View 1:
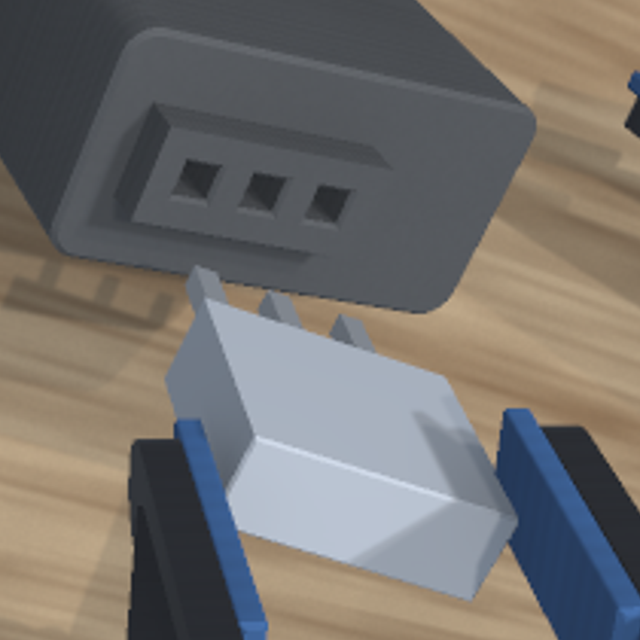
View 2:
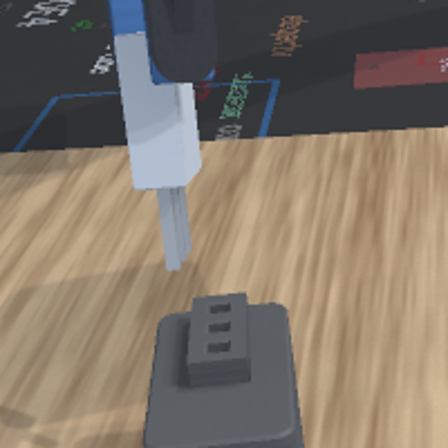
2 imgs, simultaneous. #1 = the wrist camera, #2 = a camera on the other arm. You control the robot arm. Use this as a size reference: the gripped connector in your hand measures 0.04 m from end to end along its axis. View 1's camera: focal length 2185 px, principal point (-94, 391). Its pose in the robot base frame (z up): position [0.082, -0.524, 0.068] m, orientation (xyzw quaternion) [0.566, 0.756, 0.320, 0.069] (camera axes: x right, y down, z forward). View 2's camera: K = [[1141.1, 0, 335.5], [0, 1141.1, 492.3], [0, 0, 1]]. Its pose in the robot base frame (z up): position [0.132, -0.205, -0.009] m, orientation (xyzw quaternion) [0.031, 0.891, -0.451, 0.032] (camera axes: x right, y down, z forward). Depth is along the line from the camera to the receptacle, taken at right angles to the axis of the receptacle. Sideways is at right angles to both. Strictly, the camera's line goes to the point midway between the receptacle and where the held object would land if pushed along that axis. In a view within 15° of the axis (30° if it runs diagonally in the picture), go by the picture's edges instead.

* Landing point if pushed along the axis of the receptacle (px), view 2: (191, 322)
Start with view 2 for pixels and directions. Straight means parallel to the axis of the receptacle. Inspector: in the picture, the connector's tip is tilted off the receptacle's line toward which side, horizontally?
Left
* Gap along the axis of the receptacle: 13 mm
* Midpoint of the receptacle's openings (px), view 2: (218, 326)
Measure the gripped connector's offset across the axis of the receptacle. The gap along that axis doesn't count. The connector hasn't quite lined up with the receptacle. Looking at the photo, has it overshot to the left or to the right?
It has overshot to the left.
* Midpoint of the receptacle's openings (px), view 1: (264, 195)
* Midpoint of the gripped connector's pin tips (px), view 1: (273, 303)
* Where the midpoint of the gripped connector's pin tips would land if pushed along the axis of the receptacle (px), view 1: (223, 235)
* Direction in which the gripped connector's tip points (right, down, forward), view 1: [-0.05, -0.50, 0.87]
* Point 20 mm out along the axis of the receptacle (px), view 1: (344, 297)
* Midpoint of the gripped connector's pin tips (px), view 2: (179, 259)
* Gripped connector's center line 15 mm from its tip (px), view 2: (169, 178)
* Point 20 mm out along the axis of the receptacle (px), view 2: (202, 228)
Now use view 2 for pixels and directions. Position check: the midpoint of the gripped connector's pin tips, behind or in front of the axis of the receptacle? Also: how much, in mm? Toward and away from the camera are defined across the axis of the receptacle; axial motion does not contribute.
3 mm behind
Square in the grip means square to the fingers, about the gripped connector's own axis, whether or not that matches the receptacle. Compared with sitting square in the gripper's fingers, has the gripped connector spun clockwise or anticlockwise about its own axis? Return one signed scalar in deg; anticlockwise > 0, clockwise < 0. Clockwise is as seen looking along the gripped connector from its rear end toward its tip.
-21
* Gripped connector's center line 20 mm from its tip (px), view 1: (316, 404)
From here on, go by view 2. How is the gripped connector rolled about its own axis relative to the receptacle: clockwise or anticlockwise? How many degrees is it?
3° clockwise
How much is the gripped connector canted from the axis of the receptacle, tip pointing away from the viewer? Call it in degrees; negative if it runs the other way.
-13
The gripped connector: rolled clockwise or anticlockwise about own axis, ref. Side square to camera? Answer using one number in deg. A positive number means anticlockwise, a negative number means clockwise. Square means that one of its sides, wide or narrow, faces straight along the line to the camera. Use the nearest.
-9
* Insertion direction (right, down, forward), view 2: [0.09, 0.80, 0.59]
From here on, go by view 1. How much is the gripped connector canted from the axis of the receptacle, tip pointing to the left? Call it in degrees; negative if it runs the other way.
-6
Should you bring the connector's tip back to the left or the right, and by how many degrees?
The left, 6°
